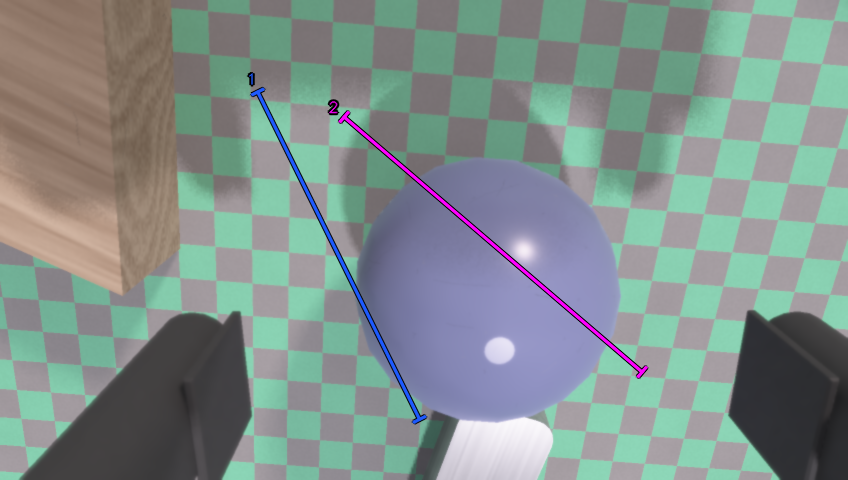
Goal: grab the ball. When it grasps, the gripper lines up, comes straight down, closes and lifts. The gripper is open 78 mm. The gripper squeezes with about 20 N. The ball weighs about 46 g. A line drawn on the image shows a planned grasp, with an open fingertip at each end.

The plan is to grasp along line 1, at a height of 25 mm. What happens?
A finger catches its edge, and pushes it aside.
